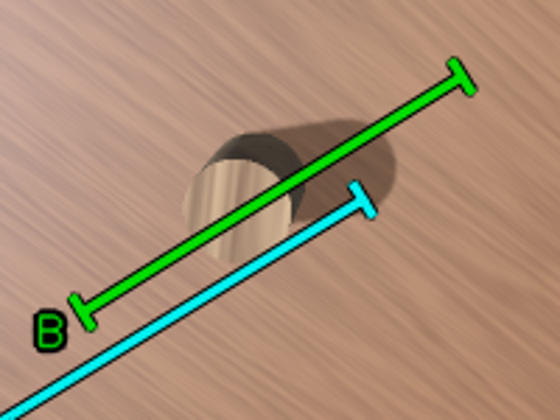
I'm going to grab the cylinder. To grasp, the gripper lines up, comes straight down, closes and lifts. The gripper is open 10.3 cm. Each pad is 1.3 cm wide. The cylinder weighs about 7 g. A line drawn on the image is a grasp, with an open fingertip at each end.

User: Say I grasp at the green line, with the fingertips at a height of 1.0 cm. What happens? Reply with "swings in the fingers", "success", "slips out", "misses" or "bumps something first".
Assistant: success
